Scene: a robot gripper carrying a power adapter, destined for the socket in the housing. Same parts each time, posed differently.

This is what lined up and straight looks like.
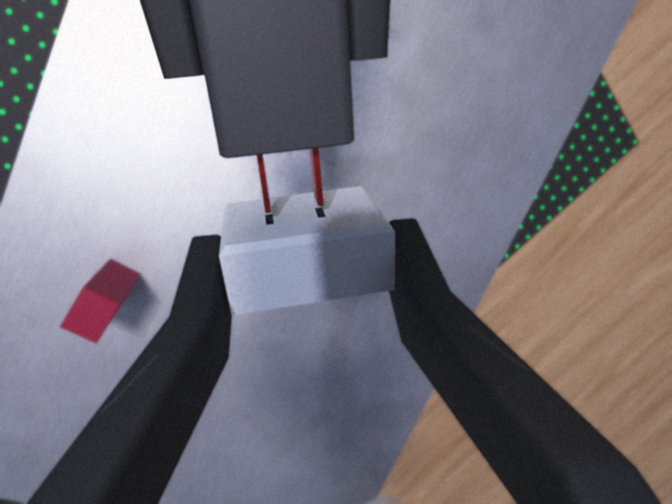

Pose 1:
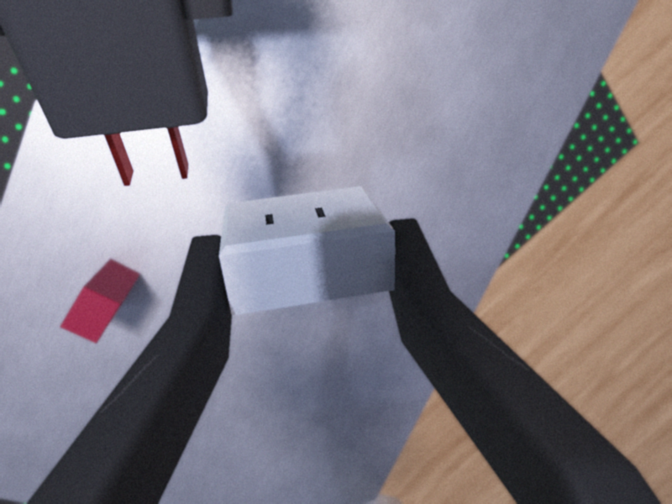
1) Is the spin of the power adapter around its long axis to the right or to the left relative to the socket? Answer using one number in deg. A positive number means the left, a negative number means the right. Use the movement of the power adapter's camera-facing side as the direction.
0.0

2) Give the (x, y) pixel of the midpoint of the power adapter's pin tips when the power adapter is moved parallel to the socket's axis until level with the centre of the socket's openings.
[171, 229]

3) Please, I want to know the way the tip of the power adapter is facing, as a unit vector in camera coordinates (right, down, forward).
[0.03, 0.73, 0.68]

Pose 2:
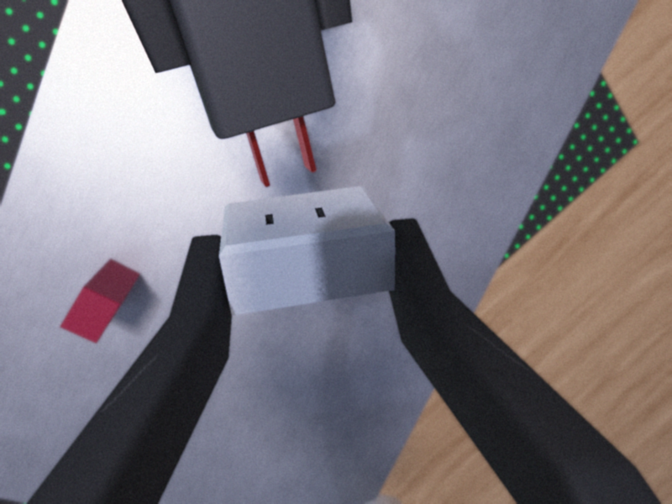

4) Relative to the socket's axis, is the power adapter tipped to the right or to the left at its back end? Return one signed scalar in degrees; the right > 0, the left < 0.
-8.0

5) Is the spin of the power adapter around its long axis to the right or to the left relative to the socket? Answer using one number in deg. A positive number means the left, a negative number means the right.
-9.6

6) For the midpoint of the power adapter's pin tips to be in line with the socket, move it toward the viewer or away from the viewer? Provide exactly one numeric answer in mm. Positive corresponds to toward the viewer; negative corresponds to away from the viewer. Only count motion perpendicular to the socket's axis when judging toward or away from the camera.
11

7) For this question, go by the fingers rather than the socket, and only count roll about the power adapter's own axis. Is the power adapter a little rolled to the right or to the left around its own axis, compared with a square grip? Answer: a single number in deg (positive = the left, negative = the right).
0.0

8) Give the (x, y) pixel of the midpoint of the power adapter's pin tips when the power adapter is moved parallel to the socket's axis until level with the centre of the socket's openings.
[291, 199]

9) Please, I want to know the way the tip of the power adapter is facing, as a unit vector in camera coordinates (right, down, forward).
[0.21, 0.85, 0.47]

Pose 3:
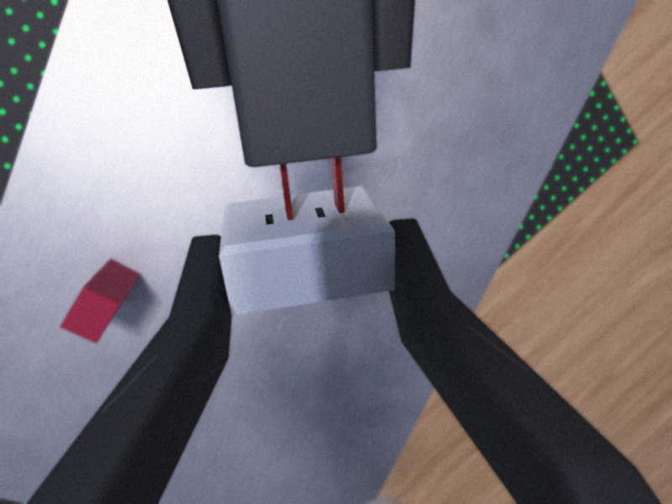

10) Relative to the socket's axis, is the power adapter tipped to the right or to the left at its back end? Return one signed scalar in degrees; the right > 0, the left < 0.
0.0

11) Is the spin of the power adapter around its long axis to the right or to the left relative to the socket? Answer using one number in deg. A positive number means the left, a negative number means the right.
0.0

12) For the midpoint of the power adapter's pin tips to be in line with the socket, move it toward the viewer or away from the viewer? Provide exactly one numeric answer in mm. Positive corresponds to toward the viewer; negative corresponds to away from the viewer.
0

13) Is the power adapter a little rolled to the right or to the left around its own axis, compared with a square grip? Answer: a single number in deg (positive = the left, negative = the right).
0.0

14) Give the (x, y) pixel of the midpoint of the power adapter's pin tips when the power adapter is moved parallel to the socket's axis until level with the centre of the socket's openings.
[314, 213]

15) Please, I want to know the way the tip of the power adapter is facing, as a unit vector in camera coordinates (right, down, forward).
[0.08, 0.88, 0.46]
